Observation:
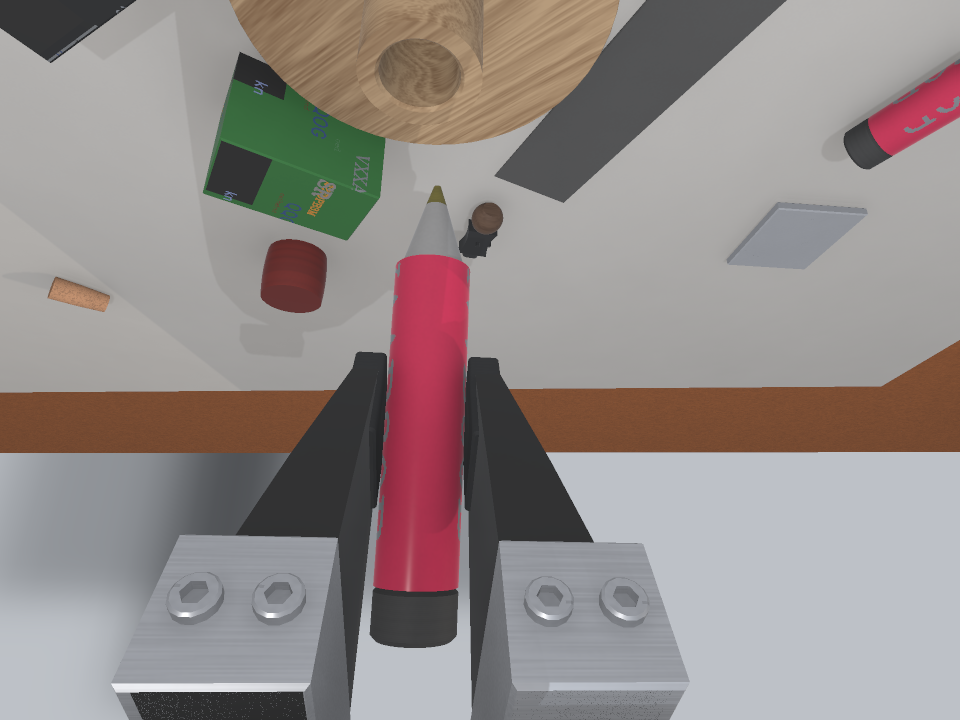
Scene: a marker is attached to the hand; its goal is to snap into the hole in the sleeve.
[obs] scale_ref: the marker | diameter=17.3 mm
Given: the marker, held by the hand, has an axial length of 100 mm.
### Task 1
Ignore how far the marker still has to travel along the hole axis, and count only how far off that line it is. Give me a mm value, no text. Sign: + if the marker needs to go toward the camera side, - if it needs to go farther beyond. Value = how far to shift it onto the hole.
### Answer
4
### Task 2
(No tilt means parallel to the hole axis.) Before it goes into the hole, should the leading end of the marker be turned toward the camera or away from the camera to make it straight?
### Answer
away
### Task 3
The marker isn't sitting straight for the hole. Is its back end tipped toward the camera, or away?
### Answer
Away
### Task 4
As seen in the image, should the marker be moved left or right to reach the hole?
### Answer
Left
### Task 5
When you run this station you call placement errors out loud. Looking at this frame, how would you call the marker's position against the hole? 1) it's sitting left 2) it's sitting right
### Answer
2
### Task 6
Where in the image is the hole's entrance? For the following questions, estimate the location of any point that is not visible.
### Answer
[419, 78]
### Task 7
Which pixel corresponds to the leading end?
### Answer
[437, 187]
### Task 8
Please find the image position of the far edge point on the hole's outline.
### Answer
[418, 109]
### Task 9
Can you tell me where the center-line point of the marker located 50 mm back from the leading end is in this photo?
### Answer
[426, 390]
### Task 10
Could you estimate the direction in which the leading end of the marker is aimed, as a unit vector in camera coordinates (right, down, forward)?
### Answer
[0.03, -0.97, 0.25]
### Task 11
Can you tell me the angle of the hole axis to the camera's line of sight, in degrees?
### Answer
42°
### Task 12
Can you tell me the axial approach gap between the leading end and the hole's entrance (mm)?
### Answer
30 mm
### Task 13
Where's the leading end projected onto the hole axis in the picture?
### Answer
[413, 173]
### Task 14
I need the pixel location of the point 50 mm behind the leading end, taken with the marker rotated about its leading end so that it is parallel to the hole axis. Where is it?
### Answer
[428, 381]
